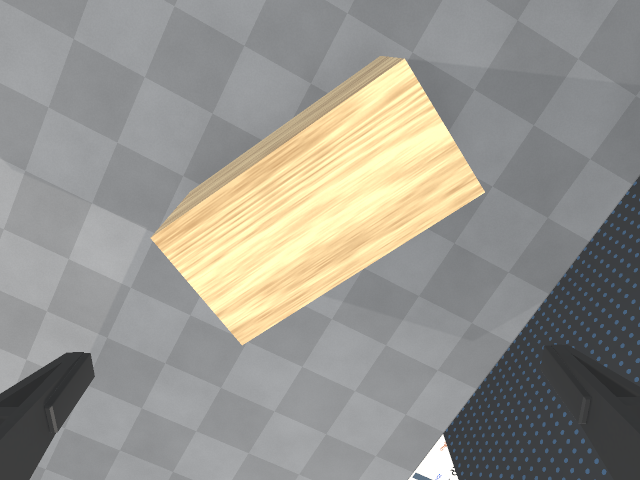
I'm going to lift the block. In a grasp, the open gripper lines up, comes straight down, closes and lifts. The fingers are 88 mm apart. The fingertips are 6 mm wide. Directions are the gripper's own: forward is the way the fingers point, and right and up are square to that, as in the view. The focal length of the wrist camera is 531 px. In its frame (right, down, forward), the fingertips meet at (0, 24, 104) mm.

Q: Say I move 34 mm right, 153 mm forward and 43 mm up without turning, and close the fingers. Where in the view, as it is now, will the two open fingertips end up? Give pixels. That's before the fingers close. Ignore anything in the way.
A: (291, 83) and (491, 80)

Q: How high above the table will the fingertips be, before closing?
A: 54 mm

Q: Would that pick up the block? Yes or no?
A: No
